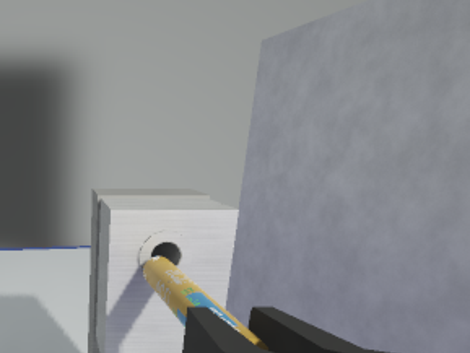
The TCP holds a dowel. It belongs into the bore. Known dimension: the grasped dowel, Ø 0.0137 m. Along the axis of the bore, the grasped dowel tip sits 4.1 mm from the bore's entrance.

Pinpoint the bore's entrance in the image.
(165, 256)

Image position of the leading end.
(157, 270)

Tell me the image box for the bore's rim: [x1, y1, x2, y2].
[151, 242, 180, 271]

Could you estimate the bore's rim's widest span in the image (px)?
31 px

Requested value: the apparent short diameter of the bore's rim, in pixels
28 px

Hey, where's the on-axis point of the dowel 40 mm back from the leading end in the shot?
(183, 297)

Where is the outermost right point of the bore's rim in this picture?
(180, 256)

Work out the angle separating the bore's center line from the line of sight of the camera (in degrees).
19°

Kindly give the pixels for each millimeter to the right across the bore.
2.1

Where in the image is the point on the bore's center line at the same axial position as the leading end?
(168, 259)

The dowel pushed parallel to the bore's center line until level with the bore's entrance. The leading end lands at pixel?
(155, 268)

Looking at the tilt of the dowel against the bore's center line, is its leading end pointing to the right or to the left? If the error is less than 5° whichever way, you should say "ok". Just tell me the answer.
ok

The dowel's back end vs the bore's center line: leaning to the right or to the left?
right

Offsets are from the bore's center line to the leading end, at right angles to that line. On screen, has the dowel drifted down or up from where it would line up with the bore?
Down

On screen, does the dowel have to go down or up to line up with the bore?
Up

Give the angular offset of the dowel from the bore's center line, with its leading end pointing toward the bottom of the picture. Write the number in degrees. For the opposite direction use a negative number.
0
